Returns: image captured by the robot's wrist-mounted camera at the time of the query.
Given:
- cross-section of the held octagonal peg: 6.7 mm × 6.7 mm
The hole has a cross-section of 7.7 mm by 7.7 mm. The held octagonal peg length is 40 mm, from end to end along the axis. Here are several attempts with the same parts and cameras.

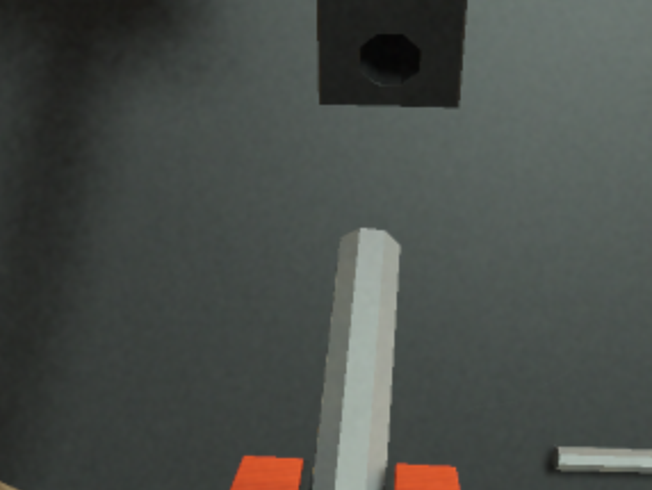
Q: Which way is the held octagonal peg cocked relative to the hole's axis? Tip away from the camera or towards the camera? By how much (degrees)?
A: away, 1 deg
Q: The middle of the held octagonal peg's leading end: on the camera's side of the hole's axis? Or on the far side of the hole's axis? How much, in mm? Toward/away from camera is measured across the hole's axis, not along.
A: far side, 6 mm
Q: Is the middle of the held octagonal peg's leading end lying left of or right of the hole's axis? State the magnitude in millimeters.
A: left, 2 mm
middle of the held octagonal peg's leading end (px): (368, 250)
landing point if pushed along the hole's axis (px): (374, 96)
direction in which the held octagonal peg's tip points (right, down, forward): [0.05, -0.67, 0.74]
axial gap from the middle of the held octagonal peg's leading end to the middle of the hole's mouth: 28 mm

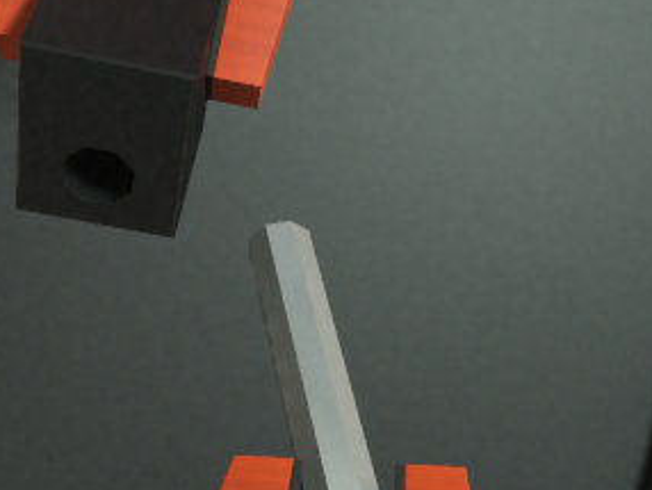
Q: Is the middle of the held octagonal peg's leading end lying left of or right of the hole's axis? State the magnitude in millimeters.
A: right, 21 mm
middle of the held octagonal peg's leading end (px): (279, 243)
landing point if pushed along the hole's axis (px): (284, 214)
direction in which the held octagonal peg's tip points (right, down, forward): [-0.24, -0.70, 0.67]
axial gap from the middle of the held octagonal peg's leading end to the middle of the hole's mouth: 5 mm

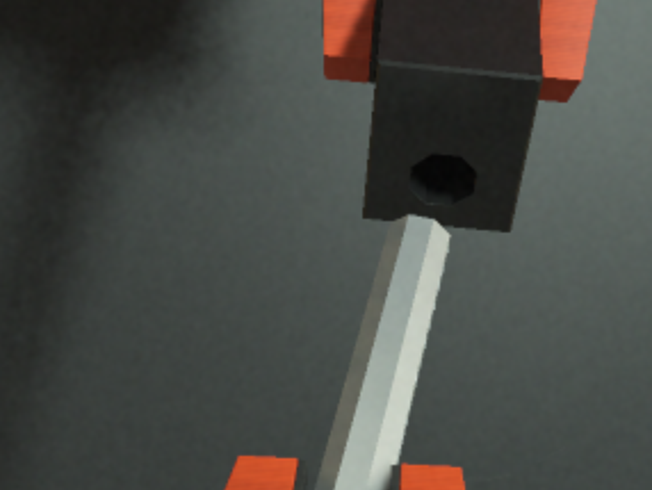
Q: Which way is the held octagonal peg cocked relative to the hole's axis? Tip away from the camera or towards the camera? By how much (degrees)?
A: towards, 6 deg
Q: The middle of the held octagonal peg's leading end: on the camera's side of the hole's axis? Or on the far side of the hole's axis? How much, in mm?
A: camera's side, 2 mm
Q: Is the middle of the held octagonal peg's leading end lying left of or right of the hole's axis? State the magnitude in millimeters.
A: left, 2 mm
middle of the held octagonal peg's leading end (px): (419, 236)
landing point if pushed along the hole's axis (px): (422, 166)
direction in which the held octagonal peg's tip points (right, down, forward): [0.21, -0.73, 0.65]
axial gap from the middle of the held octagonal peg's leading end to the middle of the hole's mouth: 12 mm

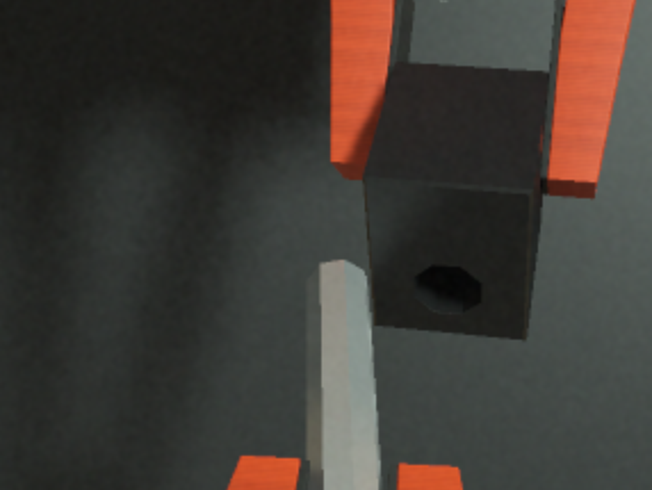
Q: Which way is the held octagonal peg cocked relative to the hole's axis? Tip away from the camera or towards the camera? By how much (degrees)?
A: away, 13 deg
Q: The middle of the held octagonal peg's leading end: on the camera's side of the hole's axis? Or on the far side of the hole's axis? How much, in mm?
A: far side, 2 mm
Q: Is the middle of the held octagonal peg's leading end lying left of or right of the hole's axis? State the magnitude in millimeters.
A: left, 12 mm
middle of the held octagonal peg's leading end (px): (337, 284)
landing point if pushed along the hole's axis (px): (339, 277)
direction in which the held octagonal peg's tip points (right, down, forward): [-0.06, -0.53, 0.85]
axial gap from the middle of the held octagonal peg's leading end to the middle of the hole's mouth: 1 mm

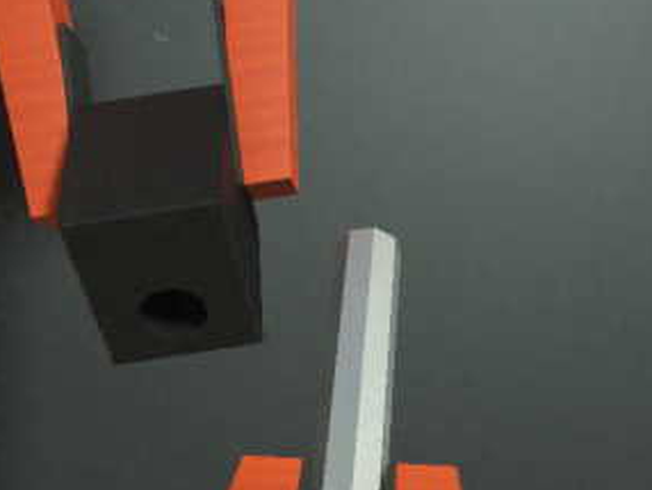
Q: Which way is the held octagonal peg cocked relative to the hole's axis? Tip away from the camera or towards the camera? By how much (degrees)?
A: towards, 1 deg
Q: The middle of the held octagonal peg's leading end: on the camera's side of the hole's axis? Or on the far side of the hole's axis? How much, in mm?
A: camera's side, 10 mm
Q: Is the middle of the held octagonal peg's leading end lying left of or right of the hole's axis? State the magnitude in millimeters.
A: right, 23 mm
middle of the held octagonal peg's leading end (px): (368, 250)
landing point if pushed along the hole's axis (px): (367, 242)
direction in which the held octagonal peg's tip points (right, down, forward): [0.05, -0.67, 0.74]
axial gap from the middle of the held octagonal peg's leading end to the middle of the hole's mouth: 1 mm

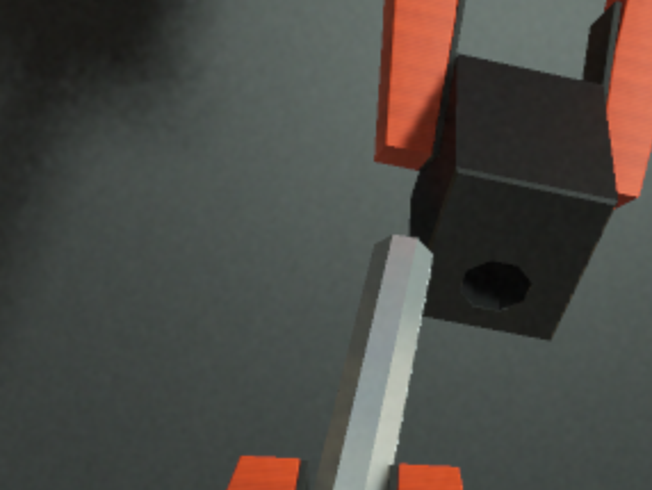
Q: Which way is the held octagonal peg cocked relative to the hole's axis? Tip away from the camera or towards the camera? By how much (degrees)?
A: away, 2 deg
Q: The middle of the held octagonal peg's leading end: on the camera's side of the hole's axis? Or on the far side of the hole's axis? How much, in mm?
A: camera's side, 6 mm
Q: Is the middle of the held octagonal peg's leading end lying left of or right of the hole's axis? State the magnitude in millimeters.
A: left, 11 mm
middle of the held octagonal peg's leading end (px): (402, 258)
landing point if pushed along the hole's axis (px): (403, 248)
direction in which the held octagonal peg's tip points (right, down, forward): [0.15, -0.64, 0.75]
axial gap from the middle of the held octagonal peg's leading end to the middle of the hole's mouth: 2 mm
